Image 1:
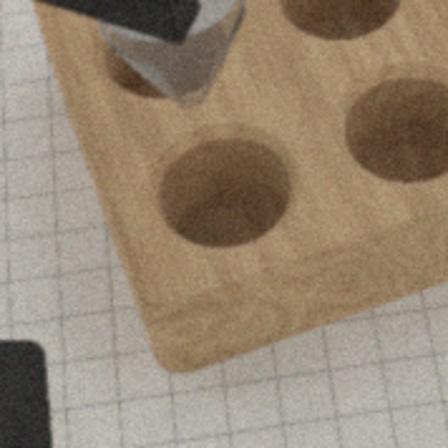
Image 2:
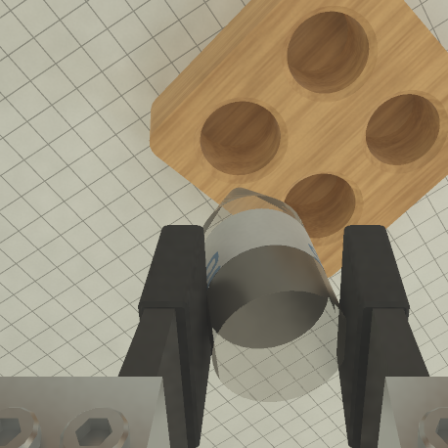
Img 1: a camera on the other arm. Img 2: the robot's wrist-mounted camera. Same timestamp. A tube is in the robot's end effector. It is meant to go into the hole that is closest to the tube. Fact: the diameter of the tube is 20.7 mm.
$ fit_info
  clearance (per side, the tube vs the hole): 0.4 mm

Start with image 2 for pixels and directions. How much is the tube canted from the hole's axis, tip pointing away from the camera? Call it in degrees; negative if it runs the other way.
1
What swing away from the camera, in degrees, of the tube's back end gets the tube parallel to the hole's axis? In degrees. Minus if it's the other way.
1
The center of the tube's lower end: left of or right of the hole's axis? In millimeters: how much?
4 mm left
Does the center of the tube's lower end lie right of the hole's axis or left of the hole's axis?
left
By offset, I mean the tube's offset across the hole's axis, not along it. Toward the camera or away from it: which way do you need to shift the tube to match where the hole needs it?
Away
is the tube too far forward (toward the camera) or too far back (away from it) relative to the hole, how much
too far forward, 1 mm
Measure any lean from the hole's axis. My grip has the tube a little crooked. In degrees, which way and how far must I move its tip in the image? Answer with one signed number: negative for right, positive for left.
-2°
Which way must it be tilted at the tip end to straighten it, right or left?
right
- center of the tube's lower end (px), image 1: [190, 94]
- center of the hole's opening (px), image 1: [223, 185]
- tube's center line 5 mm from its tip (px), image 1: [185, 72]
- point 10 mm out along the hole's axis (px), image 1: [216, 149]
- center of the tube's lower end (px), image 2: [238, 198]
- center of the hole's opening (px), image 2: [241, 142]
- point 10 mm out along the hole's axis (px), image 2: [246, 158]
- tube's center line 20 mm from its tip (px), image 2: [253, 247]
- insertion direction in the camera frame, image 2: [-0.17, -0.43, 0.89]
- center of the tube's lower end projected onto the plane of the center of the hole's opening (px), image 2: [226, 143]
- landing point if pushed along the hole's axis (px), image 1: [212, 205]
